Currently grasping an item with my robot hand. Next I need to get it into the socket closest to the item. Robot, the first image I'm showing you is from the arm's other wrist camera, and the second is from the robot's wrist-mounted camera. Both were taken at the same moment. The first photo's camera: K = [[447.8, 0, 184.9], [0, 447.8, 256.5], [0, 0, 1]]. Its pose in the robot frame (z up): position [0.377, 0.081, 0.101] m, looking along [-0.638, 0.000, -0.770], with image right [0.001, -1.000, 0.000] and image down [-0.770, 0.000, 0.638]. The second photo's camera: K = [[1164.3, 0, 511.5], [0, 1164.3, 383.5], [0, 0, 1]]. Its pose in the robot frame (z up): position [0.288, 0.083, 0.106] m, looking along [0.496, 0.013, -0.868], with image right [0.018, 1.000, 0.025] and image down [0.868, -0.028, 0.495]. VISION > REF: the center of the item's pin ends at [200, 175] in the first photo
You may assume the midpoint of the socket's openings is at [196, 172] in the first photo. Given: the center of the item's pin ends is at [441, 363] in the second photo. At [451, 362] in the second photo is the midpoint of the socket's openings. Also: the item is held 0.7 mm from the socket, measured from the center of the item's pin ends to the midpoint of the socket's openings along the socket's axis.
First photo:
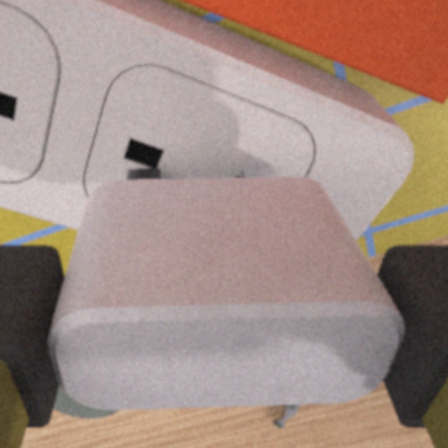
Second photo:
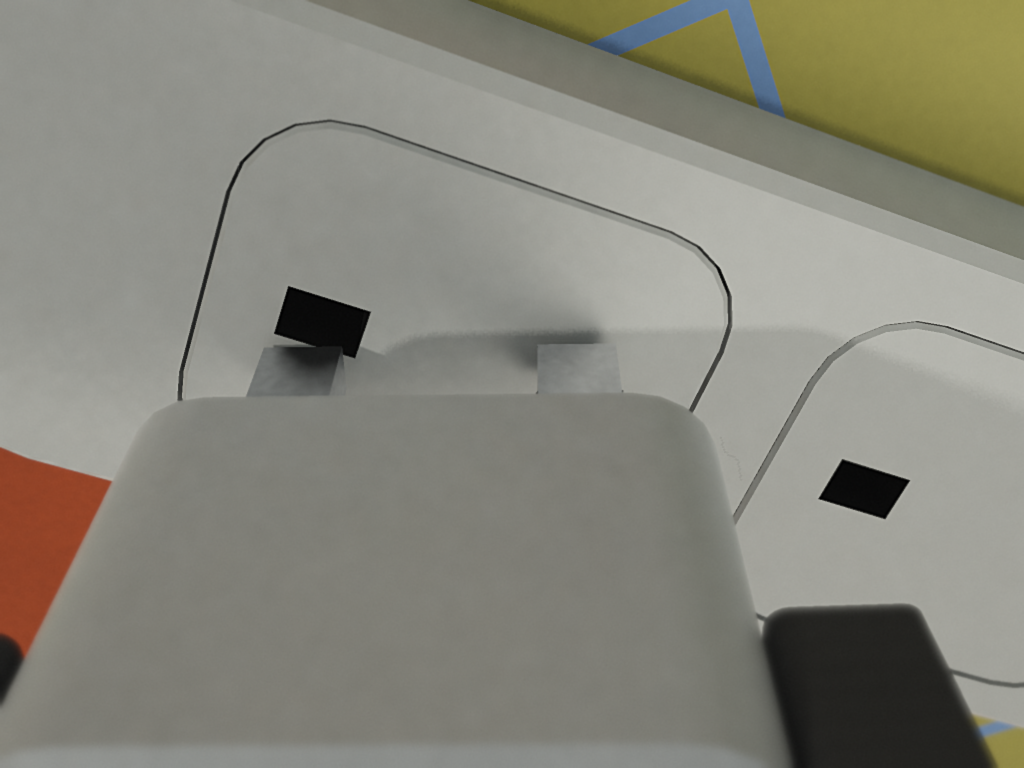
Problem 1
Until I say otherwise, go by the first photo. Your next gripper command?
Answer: Swing the item's back end 2.2 degrees to the left and 2.6 degrees away from the viewer, pivoting on its tip. Twist it 21.3 degrees clockwise, as seen from its back end. Move the item 0.8 mm to the left. Then slide it straight in.
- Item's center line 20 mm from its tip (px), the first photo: [208, 232]
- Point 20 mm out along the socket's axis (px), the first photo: [199, 232]
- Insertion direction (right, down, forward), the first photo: [0.00, -0.64, 0.77]
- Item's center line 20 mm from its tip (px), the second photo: [423, 519]
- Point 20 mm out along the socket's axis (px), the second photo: [446, 505]
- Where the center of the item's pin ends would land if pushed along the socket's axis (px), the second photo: [441, 359]
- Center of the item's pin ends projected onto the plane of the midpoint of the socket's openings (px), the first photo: [200, 174]
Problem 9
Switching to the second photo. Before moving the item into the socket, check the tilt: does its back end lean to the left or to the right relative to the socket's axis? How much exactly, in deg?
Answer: 1.8 degrees left
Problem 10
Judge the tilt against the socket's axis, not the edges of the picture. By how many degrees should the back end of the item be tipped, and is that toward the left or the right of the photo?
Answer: 1.8°, toward the right.
